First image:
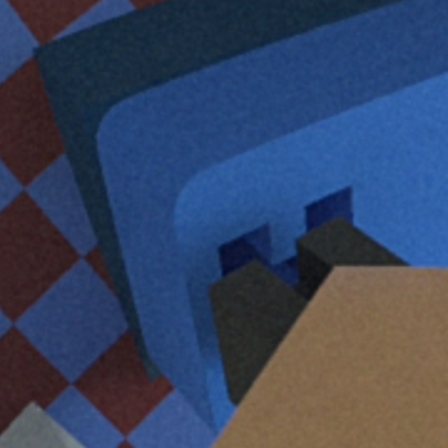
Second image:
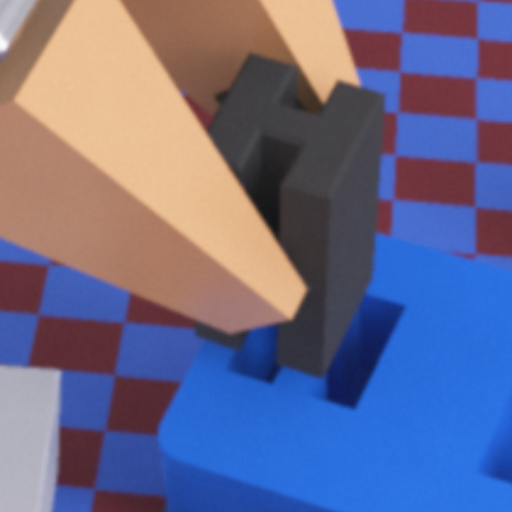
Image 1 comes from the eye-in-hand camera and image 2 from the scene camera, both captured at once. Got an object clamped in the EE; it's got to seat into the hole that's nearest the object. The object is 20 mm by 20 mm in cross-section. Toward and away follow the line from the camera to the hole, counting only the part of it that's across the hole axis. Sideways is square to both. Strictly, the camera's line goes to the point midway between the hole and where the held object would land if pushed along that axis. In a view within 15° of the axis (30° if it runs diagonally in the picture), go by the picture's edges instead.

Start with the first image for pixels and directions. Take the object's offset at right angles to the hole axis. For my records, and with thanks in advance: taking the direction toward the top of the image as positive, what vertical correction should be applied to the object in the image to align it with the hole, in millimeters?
+4.2 mm
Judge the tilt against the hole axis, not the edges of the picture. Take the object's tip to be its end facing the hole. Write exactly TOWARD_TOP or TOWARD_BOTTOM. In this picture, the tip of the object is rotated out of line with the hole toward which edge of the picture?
TOWARD_BOTTOM
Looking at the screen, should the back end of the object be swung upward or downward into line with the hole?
downward
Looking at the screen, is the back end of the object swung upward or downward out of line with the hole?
upward
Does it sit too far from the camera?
No.
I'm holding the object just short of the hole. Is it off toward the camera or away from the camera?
It's off toward the camera.
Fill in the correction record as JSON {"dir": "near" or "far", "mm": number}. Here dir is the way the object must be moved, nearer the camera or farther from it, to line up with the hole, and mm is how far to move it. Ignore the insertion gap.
{"dir": "far", "mm": 2.7}
